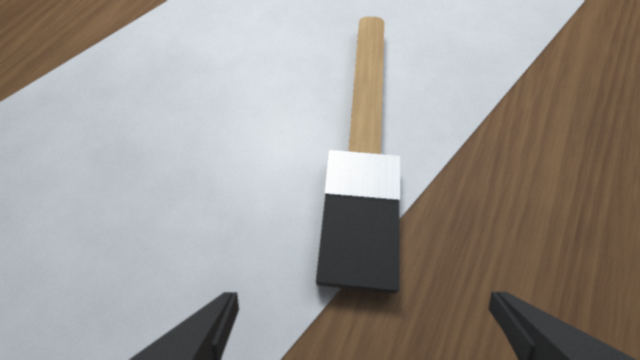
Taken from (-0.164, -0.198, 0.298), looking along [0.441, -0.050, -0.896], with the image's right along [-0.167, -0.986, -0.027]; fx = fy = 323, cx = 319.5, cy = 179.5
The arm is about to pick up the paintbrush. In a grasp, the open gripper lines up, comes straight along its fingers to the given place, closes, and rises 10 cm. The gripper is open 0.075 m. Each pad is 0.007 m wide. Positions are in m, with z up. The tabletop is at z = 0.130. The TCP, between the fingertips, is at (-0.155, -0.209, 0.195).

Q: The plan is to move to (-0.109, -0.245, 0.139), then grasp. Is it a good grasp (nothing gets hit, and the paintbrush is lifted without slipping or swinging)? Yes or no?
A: No

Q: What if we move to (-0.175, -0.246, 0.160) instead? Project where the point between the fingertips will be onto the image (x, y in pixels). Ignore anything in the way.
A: (462, 346)

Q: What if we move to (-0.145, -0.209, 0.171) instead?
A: (351, 279)

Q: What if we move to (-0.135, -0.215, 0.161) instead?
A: (356, 255)

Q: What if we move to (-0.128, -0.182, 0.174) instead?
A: (273, 244)
